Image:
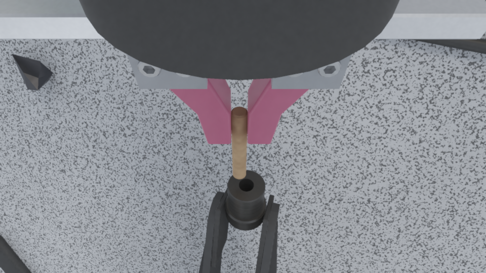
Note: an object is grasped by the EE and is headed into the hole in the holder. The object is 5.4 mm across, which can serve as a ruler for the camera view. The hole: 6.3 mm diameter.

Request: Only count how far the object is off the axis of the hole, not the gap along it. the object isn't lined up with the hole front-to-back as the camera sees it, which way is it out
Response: back, away from the camera

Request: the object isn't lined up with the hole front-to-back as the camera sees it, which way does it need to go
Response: forward, toward the camera

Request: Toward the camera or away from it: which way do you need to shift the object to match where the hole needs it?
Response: Toward

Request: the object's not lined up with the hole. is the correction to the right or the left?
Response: to the right
